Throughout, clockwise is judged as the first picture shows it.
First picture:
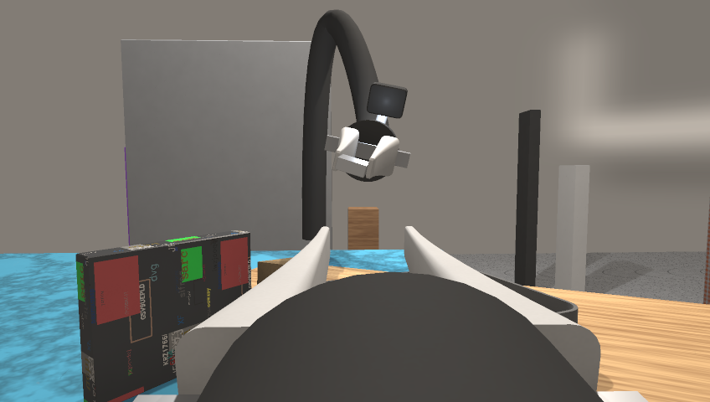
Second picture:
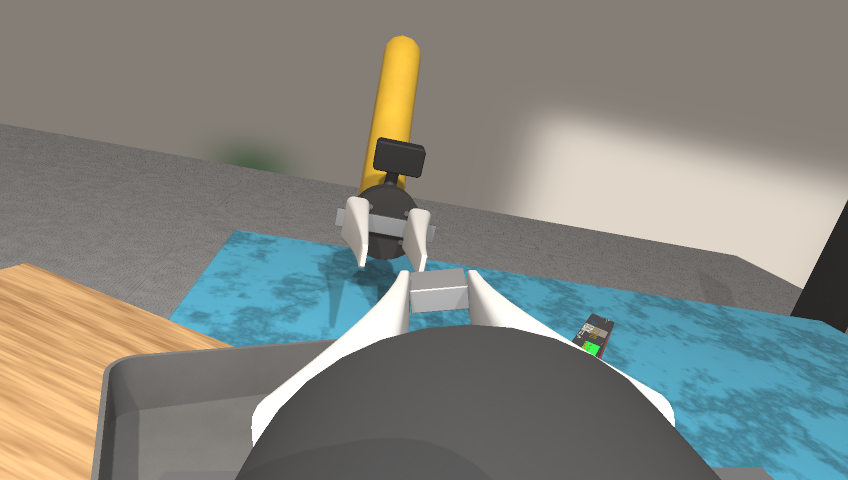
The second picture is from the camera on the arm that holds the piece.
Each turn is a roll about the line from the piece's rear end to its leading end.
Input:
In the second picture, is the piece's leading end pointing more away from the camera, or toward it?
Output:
away
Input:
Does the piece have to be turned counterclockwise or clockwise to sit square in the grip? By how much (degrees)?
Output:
counterclockwise, 5°
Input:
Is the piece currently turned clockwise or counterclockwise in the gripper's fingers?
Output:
clockwise
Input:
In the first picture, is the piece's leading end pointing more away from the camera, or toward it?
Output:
toward
